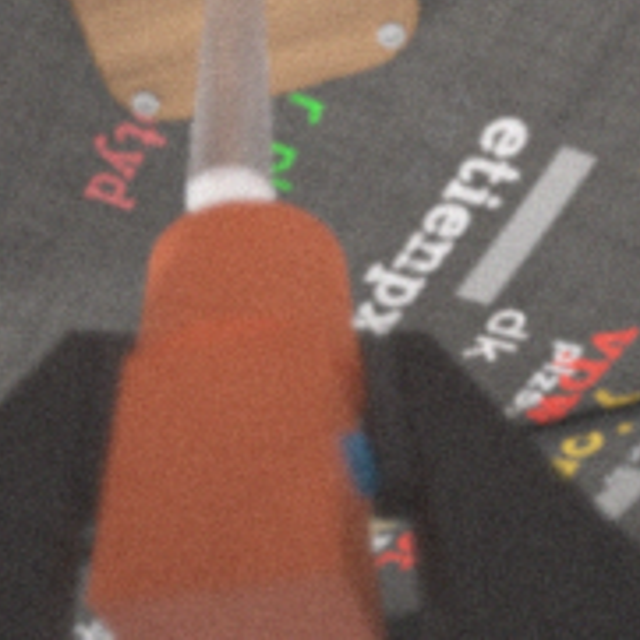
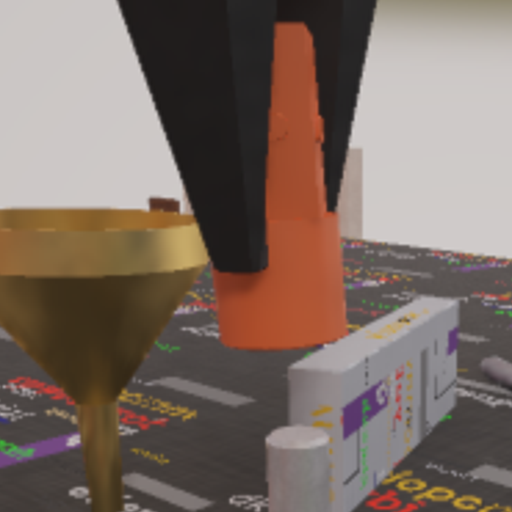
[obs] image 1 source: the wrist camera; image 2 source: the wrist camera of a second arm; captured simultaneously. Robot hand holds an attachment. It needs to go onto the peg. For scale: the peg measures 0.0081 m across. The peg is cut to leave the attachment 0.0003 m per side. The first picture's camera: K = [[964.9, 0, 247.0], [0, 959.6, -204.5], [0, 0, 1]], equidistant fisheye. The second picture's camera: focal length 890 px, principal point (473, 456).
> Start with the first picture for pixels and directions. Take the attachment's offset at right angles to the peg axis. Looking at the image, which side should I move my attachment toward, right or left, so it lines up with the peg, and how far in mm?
Left, 1.6 mm

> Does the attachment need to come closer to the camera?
No.

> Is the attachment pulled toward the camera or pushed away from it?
pulled

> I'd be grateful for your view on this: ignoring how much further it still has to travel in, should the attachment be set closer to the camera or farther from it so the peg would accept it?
farther

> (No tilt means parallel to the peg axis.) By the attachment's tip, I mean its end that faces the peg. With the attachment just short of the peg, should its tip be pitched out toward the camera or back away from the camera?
Out toward the camera
